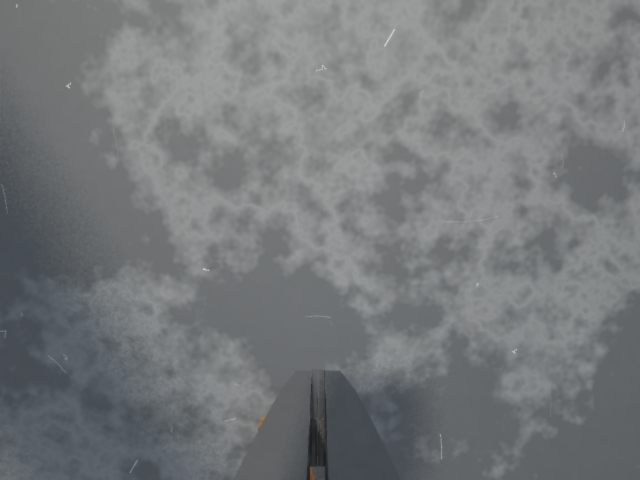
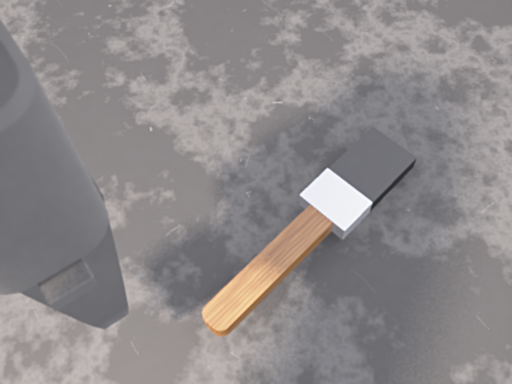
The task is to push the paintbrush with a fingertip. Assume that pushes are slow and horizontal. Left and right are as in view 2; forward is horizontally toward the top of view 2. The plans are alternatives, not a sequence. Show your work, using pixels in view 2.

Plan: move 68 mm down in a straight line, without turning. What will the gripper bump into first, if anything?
Path of the gripper's tip: (111, 312) to (140, 349)
Height above the table: 60 mm to -8 mm
After 60 mm, a finger hits the table at (129, 354).
Answer: The table

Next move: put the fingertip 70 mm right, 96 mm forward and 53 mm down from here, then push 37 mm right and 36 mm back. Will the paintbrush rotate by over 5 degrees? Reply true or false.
Center of mass: (320, 217)
Path: (260, 189) to (323, 241)
Looking along the push, its line passes 12 mm right of the center of mass.
Pushing on the right turns it counterclockwise.
Answer: true

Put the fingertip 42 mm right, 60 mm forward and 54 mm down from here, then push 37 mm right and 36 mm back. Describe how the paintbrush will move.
Center of mass: (320, 217)
Path: (214, 243) to (276, 299)
Looking along the push, its line passes 57 mm right of the center of mass.
Pushing on the right turns it counterclockwise.
Answer: It slides, and turns counterclockwise by about 20° (seen from above).
